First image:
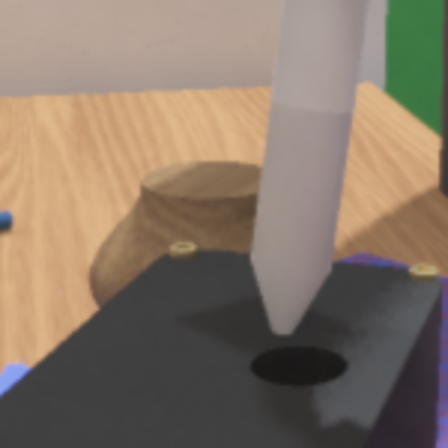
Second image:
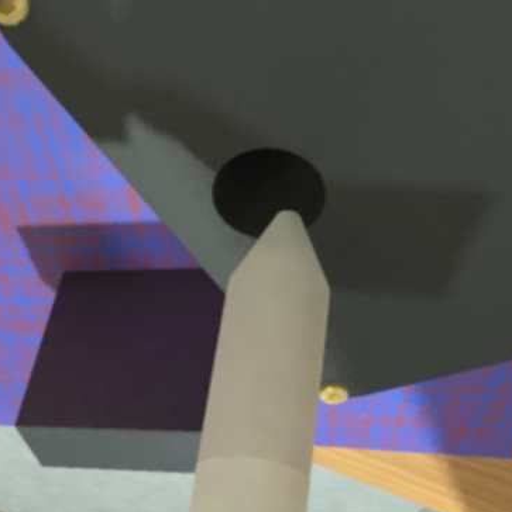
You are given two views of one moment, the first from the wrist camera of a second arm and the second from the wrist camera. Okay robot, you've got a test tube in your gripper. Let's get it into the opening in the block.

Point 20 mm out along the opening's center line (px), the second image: (258, 283)
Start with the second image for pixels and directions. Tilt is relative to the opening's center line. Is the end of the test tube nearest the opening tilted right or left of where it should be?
right
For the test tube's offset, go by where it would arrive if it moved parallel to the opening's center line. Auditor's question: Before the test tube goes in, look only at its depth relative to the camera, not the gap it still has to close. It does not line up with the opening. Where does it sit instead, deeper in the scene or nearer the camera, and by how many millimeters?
Nearer the camera, 1 mm
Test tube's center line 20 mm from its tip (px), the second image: (273, 322)
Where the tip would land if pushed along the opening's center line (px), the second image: (290, 192)
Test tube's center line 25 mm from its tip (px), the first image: (298, 209)
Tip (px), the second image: (288, 218)
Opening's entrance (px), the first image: (299, 365)
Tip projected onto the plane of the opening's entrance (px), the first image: (282, 361)
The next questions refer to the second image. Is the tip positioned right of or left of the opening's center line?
Right
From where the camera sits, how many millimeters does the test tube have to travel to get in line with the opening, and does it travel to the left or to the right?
4 mm, to the left
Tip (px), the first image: (282, 331)
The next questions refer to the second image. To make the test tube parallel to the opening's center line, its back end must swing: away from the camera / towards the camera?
Towards
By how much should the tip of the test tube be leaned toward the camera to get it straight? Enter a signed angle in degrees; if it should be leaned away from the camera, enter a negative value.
-8°
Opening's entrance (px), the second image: (268, 196)
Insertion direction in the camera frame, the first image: [-0.01, 0.94, 0.35]
